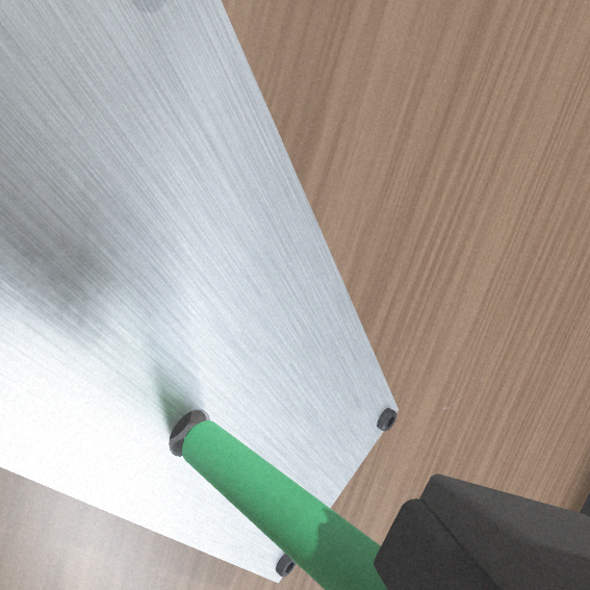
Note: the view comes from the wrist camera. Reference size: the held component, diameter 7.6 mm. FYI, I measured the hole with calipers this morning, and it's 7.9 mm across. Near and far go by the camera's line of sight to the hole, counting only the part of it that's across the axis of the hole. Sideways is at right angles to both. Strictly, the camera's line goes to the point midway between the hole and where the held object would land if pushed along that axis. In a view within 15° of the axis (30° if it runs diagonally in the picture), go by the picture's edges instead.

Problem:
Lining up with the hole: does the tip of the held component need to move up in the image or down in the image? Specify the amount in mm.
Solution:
0 mm
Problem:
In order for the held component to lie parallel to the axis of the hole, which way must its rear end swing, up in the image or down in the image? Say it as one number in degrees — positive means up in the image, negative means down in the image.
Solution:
-1
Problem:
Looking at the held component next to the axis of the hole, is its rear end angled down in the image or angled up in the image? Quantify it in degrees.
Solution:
Up, 1°
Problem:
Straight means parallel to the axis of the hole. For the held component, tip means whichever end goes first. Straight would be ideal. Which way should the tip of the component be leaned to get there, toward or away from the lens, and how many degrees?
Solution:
Toward the lens, 3°
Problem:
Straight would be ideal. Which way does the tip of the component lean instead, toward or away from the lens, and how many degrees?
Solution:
Away from the lens, 3°
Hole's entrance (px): (190, 433)
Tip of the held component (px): (195, 437)
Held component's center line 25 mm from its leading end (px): (338, 556)
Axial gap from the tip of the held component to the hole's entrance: 1 mm
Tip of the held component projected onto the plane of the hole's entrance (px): (190, 433)
